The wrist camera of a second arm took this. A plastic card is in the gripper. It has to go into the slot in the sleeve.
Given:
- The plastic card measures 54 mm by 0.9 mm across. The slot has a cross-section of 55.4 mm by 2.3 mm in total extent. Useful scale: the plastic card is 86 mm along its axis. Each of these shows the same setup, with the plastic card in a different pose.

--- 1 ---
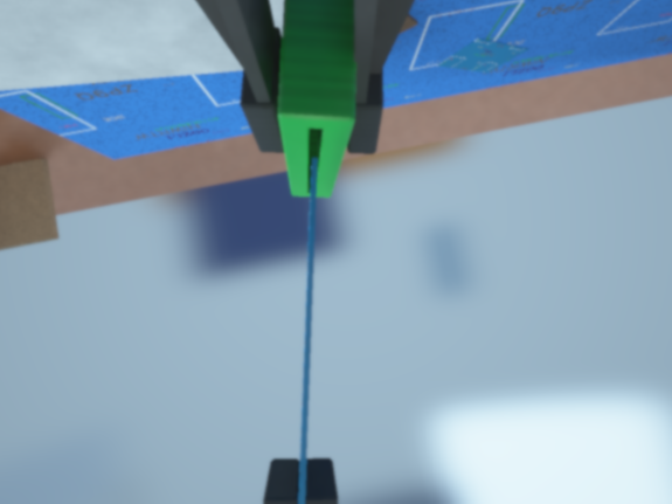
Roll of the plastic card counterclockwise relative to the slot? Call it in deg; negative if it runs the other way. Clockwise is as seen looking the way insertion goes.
0

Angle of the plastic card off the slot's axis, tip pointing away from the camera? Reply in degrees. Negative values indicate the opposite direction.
0

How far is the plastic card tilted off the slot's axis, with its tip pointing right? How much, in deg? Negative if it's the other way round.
0

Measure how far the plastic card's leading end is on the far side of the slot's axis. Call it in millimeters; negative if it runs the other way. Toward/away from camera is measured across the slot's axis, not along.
0.0
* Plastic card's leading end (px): [312, 190]
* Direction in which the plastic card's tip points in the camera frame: [0.03, -0.99, 0.13]

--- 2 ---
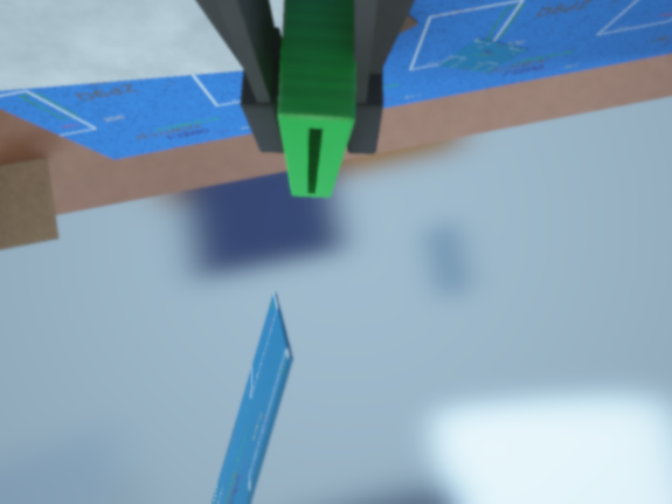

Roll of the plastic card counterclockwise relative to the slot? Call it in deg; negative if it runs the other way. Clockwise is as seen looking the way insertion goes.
-8

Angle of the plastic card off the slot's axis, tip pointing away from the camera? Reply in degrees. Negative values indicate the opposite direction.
-8

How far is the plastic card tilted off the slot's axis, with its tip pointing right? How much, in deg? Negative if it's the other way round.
14

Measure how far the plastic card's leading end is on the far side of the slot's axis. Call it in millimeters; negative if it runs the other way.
3.1
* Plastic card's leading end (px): [281, 314]
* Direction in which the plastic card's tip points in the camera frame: [0.28, -0.96, 0.02]

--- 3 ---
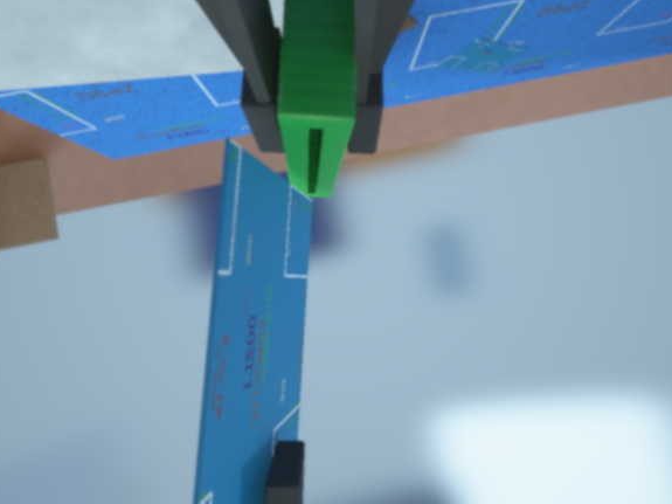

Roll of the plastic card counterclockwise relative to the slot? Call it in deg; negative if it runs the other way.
15

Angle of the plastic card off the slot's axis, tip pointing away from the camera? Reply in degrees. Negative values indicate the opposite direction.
0

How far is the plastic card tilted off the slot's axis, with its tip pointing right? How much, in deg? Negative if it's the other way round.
1

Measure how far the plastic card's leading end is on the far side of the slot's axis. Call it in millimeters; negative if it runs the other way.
1.3
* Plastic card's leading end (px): [280, 177]
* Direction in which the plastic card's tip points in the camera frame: [0.05, -0.99, 0.13]

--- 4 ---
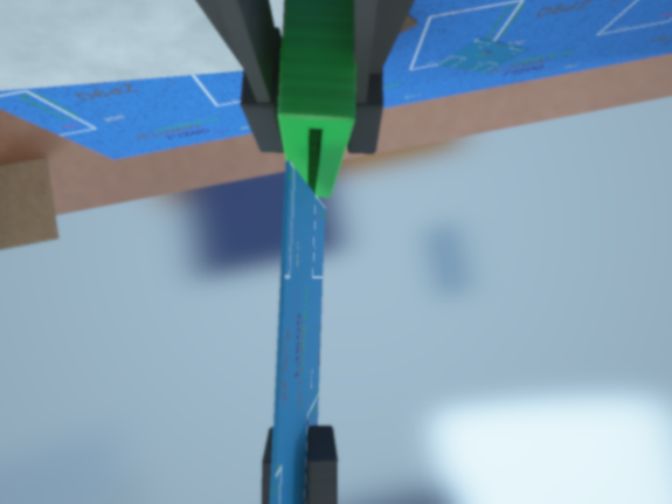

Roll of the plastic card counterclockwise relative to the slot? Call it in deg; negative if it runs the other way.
10

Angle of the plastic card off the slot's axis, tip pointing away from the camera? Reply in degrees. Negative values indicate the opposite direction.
0

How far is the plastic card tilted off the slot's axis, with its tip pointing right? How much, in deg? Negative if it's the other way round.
0

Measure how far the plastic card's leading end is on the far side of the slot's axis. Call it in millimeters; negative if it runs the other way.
11.9
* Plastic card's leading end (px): [310, 189]
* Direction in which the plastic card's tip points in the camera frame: [0.03, -0.99, 0.13]

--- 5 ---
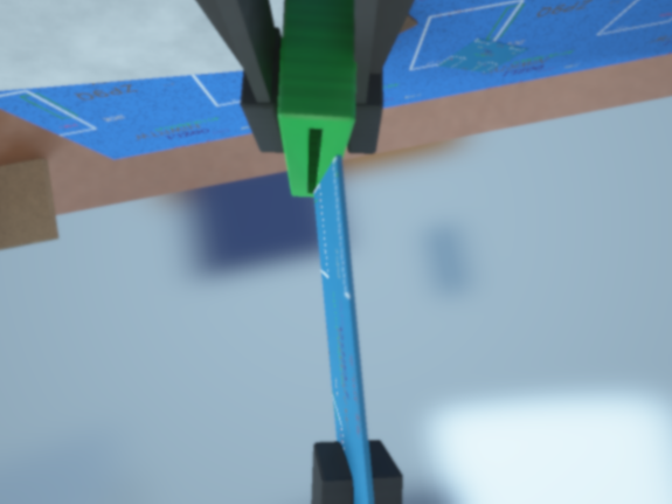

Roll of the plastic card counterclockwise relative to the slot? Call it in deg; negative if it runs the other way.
-2

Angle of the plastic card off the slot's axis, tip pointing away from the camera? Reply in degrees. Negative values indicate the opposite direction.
-6

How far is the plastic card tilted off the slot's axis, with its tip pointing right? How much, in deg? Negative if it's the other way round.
-7

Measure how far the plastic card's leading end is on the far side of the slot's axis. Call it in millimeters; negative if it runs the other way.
-3.6
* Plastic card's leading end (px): [323, 178]
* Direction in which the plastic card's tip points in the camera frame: [-0.09, -1.00, 0.02]

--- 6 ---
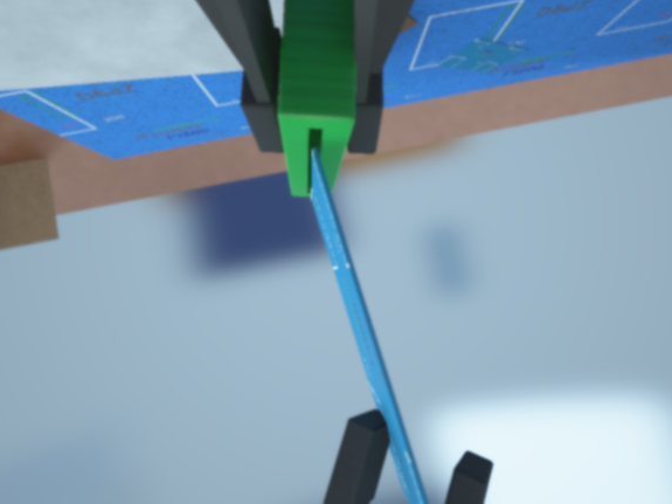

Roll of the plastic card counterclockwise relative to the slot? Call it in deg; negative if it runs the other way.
1

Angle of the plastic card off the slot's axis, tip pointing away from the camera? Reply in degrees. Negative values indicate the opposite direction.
0

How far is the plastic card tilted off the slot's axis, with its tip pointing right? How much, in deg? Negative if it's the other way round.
-19

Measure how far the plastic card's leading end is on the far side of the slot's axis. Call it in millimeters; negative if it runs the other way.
6.7
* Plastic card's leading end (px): [313, 179]
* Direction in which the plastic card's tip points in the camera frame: [-0.30, -0.95, 0.08]

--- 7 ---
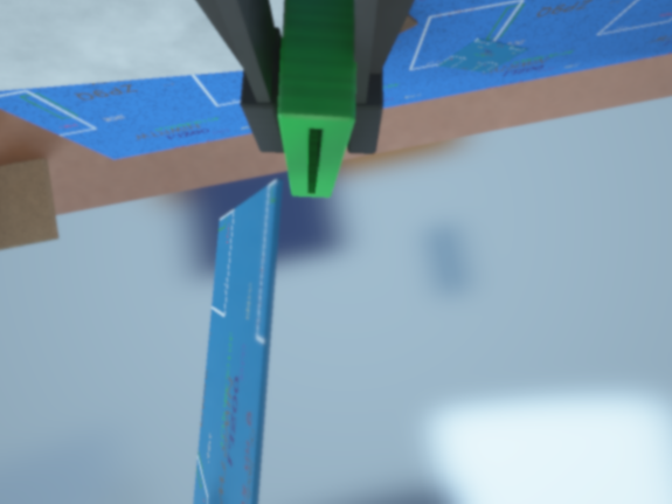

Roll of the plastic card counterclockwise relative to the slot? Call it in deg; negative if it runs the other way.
-19

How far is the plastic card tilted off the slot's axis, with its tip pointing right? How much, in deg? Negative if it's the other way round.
2

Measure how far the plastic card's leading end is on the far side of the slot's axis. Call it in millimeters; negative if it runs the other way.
-9.7
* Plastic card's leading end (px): [242, 204]
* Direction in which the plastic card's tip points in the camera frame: [0.05, -0.99, 0.13]

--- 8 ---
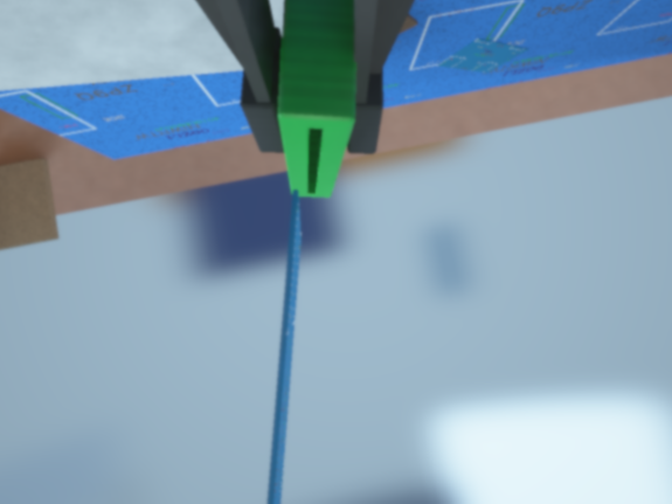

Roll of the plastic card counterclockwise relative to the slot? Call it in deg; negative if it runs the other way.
0

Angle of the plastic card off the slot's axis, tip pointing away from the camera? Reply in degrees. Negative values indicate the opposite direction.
4

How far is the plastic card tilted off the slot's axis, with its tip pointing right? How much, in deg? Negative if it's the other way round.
2

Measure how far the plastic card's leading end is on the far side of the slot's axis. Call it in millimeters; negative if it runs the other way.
-1.3
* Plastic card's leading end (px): [298, 222]
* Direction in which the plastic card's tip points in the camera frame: [0.06, -0.98, 0.19]
